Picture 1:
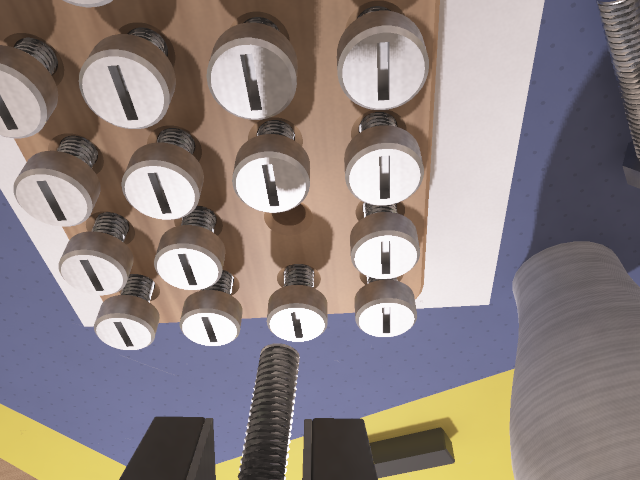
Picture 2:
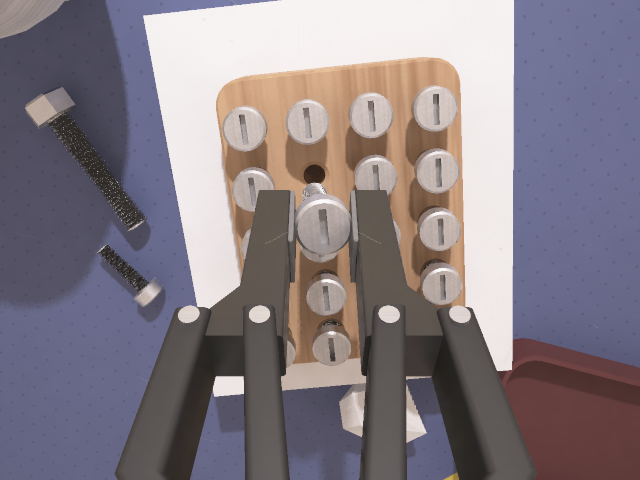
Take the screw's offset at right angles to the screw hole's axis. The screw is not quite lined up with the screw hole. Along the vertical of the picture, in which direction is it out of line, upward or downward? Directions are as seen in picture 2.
Upward

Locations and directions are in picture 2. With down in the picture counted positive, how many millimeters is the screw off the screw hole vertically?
-2.4 mm

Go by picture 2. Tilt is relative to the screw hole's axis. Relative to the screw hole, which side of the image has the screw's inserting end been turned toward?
Left
